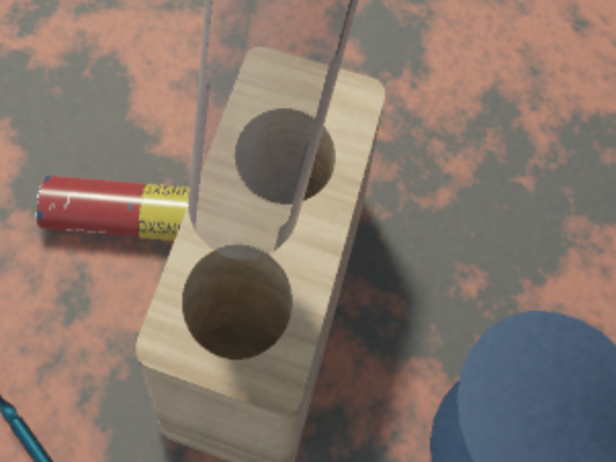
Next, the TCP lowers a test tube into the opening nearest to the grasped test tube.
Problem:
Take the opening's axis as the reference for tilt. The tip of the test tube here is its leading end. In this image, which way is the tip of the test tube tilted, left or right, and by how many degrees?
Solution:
Left, 5 degrees
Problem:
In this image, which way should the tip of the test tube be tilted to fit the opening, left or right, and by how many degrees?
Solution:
Right, 5 degrees
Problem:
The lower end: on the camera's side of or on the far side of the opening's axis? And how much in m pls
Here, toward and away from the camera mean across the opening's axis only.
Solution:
0.0070 m to the far side
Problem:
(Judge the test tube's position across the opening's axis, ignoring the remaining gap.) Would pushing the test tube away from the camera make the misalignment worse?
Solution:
Yes
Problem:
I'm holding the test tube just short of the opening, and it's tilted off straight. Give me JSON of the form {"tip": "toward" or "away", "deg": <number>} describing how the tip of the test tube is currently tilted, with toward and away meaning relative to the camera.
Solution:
{"tip": "toward", "deg": 2}
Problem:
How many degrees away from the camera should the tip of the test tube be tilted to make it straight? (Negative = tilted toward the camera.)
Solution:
2°
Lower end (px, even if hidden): (243, 205)
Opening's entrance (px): (237, 300)
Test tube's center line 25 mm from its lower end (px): (254, 144)
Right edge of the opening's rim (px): (292, 297)
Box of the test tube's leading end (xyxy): [193, 159, 292, 255]
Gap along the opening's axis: 0.0329 m
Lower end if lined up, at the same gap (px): (234, 243)
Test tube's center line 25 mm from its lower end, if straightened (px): (241, 148)
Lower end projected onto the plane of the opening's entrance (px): (244, 265)
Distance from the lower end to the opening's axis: 0.0072 m
